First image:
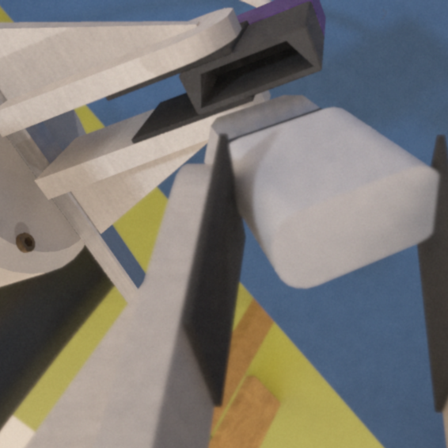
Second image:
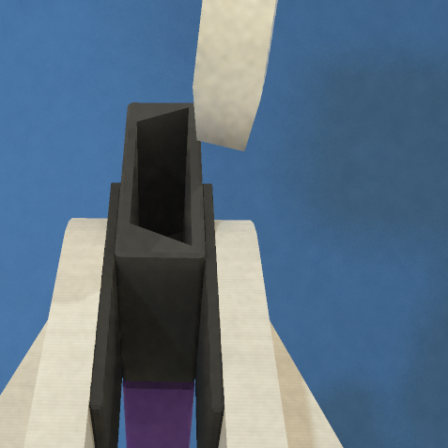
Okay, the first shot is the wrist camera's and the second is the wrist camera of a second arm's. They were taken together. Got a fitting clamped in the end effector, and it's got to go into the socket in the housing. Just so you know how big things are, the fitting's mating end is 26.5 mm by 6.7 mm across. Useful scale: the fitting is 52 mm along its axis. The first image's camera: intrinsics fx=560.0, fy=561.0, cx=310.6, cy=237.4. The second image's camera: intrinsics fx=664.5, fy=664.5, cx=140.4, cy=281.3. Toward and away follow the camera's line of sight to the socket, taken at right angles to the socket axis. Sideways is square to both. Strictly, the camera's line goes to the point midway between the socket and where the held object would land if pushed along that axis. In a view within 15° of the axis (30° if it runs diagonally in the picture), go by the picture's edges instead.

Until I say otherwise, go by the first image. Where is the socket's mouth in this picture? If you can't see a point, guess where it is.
(249, 73)
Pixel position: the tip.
(253, 117)
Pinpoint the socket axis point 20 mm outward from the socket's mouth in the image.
(235, 107)
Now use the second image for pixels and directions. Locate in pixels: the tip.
(226, 130)
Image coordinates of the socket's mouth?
(161, 168)
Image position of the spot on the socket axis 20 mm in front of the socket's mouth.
(163, 8)
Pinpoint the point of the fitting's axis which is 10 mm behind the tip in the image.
(239, 37)
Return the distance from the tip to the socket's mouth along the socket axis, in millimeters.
6.6
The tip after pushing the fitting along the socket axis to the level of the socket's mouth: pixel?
(222, 176)
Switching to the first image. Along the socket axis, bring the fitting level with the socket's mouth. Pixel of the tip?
(257, 106)
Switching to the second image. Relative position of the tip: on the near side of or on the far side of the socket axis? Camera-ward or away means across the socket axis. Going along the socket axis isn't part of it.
Near side
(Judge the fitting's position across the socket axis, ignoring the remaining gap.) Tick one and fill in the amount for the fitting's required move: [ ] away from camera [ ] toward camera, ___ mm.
Away from camera, 1.1 mm
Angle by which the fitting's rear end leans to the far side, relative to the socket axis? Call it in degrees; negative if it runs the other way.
24.2
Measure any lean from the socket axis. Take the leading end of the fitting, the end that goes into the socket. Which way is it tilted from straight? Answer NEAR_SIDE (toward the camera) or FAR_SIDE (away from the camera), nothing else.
NEAR_SIDE
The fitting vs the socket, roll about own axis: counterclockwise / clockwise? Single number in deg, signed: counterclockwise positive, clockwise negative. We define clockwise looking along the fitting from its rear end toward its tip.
-9.9
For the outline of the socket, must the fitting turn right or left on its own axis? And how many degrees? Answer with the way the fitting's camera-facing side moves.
9.9° right
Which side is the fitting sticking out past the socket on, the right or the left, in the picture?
right
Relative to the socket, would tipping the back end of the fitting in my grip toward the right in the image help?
No
